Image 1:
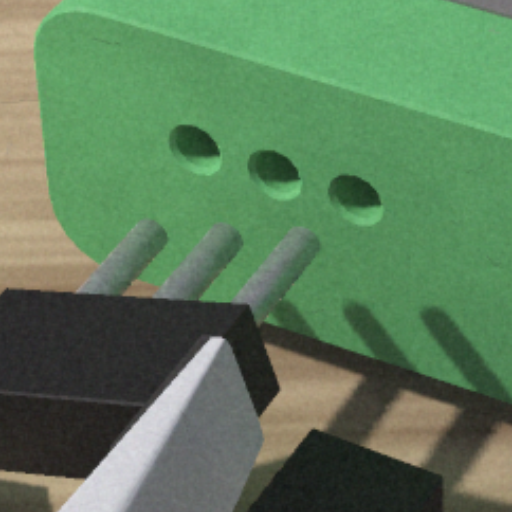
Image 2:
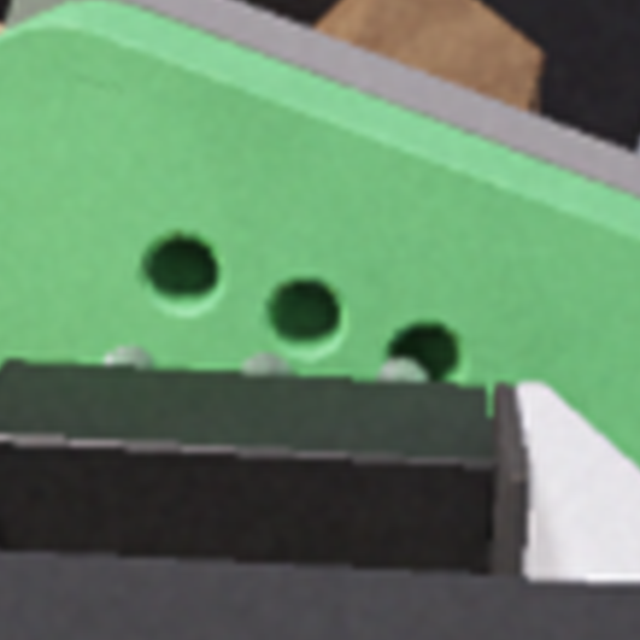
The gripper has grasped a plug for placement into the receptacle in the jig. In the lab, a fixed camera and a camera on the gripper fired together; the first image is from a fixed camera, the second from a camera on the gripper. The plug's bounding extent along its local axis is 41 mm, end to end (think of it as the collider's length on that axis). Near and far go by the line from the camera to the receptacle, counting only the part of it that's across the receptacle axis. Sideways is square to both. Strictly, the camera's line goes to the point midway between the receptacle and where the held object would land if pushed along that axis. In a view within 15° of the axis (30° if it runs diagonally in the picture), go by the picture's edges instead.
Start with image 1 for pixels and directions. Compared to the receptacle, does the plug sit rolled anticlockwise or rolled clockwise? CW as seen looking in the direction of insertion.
Anticlockwise

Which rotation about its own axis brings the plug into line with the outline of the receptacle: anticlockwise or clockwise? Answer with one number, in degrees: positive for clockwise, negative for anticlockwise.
17.3

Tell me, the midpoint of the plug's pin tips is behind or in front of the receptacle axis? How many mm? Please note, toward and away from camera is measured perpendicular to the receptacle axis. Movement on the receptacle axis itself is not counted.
Behind, 4.3 mm

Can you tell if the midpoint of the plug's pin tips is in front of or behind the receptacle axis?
Behind
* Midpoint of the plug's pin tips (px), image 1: (227, 237)
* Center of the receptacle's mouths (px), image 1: (274, 174)
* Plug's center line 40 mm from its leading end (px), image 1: (59, 434)
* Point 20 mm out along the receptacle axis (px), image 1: (197, 265)
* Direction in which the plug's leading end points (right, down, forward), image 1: [0.39, -0.53, 0.75]
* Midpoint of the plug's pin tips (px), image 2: (266, 378)
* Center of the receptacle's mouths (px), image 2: (305, 318)
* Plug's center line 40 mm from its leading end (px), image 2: (221, 535)
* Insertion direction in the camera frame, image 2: [-0.02, -0.33, 0.94]
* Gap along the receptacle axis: 9.7 mm
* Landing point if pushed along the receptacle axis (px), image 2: (274, 349)
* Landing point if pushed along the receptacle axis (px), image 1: (264, 194)

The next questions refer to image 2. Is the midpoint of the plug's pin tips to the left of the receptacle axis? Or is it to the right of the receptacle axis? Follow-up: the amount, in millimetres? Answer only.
Left, 3.0 mm

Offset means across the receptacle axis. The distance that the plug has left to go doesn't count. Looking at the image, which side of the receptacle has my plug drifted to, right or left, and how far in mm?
Left, 3.0 mm
